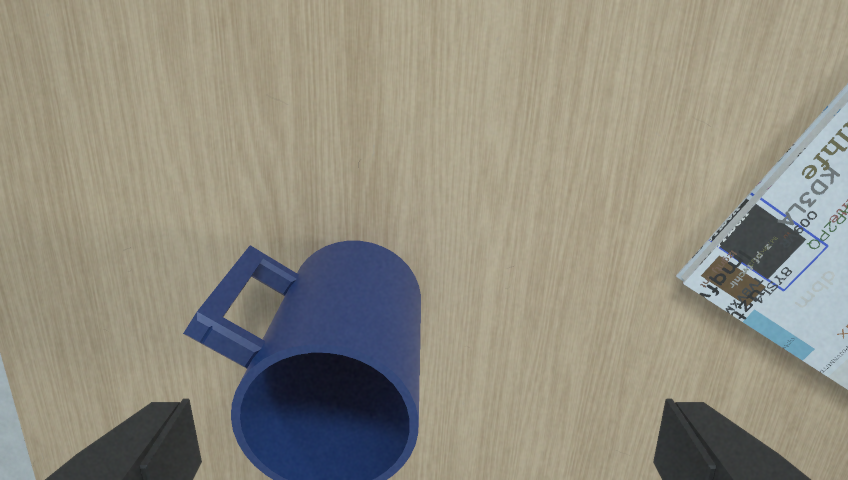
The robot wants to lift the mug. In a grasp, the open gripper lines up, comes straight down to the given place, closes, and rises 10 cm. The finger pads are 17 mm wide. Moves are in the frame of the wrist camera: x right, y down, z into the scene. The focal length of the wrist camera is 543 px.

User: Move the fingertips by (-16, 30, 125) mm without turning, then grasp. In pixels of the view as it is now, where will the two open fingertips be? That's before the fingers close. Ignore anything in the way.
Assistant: (277, 398) and (501, 398)

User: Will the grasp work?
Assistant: No

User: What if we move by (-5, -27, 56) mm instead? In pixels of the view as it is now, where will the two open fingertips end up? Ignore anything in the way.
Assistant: (253, 284) and (566, 284)

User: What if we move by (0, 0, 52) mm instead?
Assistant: (264, 372) and (585, 372)

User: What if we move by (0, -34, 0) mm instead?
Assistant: (196, 275) and (658, 275)

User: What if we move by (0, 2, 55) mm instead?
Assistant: (268, 376) and (584, 376)

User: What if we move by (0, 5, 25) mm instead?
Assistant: (235, 416) and (618, 416)

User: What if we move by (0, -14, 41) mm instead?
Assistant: (255, 335) and (597, 334)
